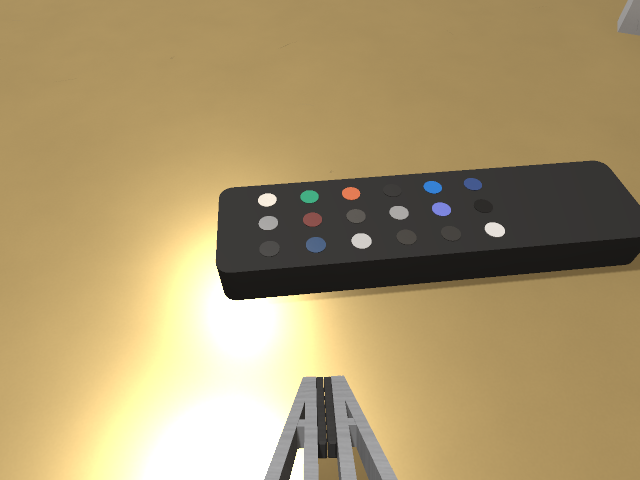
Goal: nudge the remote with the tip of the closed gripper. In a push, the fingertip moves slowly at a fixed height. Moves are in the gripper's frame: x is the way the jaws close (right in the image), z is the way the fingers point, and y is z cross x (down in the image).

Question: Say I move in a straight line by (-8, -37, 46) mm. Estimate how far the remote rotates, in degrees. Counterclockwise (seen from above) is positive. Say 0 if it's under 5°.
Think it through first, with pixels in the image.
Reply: The push goes from (323, 383) to (297, 230).
In the image, it goes mostly up.
The center of mass is at (426, 225). Projected to the push's height, it's at (427, 221).
The push's line passes left of the center of mass.
Pushing up, left of the center of mass, turns it clockwise.
Answer: -14
